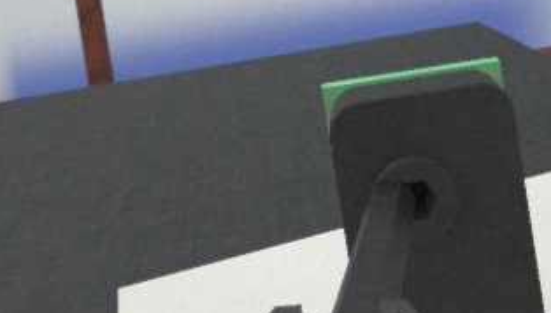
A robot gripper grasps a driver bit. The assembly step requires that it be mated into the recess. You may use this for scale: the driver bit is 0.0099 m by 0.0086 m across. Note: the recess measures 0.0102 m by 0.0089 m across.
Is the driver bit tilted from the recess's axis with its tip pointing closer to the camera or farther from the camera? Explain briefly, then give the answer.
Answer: Tip at (392, 198)
30 mm back along its center line: (378, 256)
If it were straight, that would be at (403, 260)
The difference has a component of 8.5 px closer to the camera
At about 5.73 px/mm, that's 8.5 / 5.73 = 1.5 mm
Its rear end leans asin(1.5 / 30) = 3° that way, so its tip points farther from the camera
Answer: Farther

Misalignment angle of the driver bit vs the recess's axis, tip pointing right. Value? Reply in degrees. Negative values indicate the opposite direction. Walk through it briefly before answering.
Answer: Tip at (392, 198)
30 mm back along its center line: (378, 256)
If it were straight, that would be at (403, 260)
The difference has a component of 23.0 px left
At about 5.73 px/mm, that's 23.0 / 5.73 = 4.0 mm
Its rear end leans asin(4.0 / 30) = 8° that way, so its tip points right
Answer: 8

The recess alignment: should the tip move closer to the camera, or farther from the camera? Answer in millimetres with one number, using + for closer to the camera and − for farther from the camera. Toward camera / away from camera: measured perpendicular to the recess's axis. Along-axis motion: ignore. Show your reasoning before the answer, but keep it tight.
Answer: Tip at (392, 198), recess at (415, 202)
Gap along the axis ≈ 8.9 mm
Pushed straight in, it lands at (390, 184)
Its miss has a component of 23.0 px closer to the camera
Scale that way ≈ 4.49 px/mm
Offset = 23.0 / 4.49 = 5.1 mm
Answer: -5.1

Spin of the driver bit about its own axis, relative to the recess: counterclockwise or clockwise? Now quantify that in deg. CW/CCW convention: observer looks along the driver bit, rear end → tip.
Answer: 6° clockwise

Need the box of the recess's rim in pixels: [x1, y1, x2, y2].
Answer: [393, 181, 436, 223]

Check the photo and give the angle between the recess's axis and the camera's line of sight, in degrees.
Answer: 21

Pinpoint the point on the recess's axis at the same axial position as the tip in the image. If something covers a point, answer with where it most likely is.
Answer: (418, 217)
